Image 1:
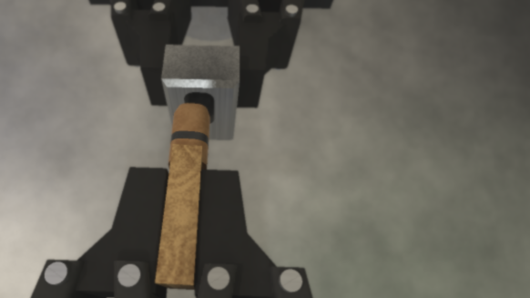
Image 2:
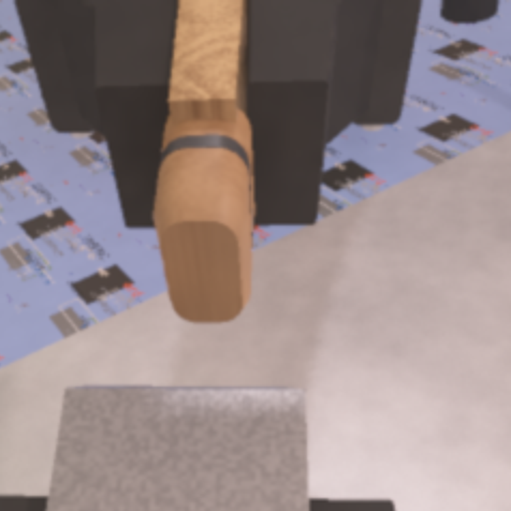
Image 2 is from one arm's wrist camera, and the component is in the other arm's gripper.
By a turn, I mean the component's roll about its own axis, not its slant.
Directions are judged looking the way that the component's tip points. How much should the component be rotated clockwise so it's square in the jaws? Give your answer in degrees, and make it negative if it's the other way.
-1
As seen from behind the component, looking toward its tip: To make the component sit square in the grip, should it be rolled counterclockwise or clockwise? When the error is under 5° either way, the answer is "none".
none
